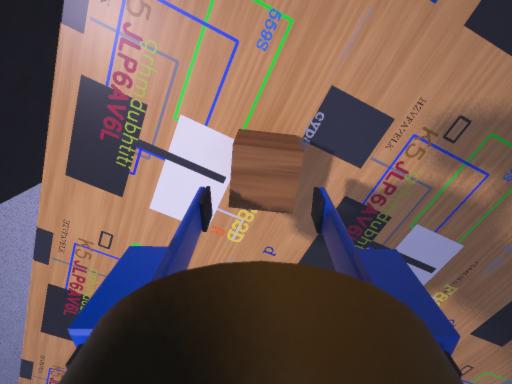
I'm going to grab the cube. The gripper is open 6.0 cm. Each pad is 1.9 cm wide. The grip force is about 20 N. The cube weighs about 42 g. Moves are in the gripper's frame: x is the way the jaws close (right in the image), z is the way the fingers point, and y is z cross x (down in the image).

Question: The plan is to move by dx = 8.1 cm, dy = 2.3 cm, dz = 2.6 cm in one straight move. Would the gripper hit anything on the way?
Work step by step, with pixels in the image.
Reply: Path of the gripper's tip: (261, 200) to (375, 213)
Height above the table: 4.8 cm to 2.2 cm
After 2.4 cm, a finger hits the cube at (248, 209).
Answer: Yes.
